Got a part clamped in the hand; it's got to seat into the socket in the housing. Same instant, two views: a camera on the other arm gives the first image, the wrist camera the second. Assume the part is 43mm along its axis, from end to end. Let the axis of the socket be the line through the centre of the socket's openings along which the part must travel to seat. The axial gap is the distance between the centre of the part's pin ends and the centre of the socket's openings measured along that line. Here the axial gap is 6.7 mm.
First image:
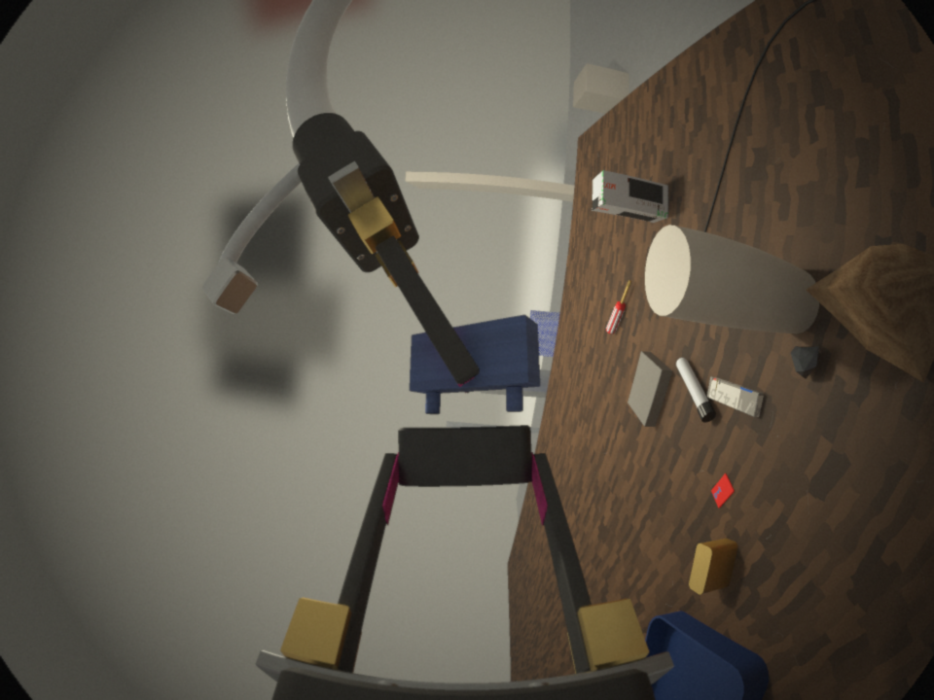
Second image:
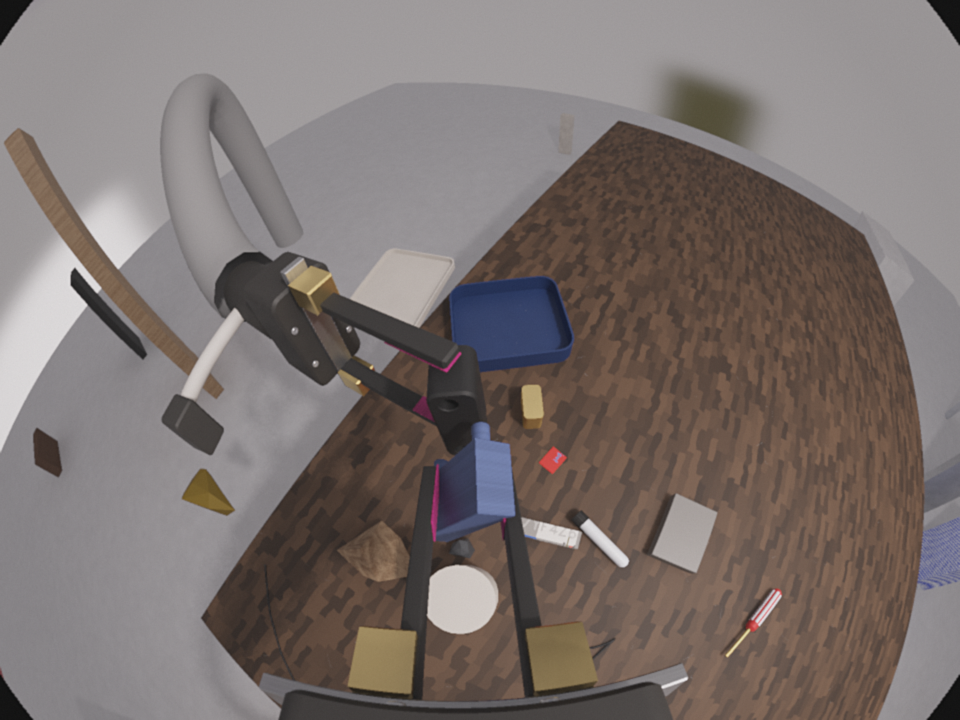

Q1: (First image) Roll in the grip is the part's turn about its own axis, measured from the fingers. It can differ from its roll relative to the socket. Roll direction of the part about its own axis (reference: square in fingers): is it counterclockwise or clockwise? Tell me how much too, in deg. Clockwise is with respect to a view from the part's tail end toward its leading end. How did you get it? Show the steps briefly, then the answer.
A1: Across its leading end, its midline runs from [427, 414] to [522, 411]
Square in the fingers, that would run from [416, 412] to [526, 412]
So it's rolled about 26° clockwise
=> Clockwise, 26 degrees
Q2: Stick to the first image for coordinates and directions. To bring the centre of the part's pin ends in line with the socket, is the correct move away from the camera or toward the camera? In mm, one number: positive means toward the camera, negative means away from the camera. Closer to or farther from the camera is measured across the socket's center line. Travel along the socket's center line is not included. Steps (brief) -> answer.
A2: The first image: leading end at [470, 413], socket at [464, 427]
The second image: leading end at [458, 445], socket at [456, 430]
Let g be the gap along the axis, d the offset away from the first image's camera, and s the offset to the right in the first image
s ≈ 3.5 mm
In the first image it looks 6.7 mm out along the axis: 1.0 g - 0.01 d = 6.7
In the second image it looks 1.1 mm across the axis (right is positive): 0.99 d + 0.12 s = 1.1
Solving: g = 6.7 mm, d = 0.7 mm
=> 0.7
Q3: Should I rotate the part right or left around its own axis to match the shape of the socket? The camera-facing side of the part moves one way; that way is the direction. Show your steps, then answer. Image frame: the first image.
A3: Across its leading end, its midline runs from [427, 414] to [522, 411]
Matched to the socket, that would run from [415, 412] to [525, 413]
So it's rolled about 33° left
=> Right
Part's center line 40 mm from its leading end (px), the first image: [471, 334]
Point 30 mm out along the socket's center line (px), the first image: [462, 366]
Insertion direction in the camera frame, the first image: [0.02, 0.97, -0.23]
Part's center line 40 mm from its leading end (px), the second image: [459, 524]
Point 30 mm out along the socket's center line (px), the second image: [456, 487]
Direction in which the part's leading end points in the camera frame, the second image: [-0.04, -0.79, 0.62]
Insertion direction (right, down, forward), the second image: [-0.04, -0.77, 0.64]
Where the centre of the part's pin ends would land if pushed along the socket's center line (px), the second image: [458, 433]
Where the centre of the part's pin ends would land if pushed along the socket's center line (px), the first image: [471, 427]
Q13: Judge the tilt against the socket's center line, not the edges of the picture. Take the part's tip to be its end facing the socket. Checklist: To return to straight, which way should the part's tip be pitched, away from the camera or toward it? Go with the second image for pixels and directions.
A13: The tip should be pitched 2° away from the camera.
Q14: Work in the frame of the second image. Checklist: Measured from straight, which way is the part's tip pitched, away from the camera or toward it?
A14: The tip is pitched 2° toward the camera.
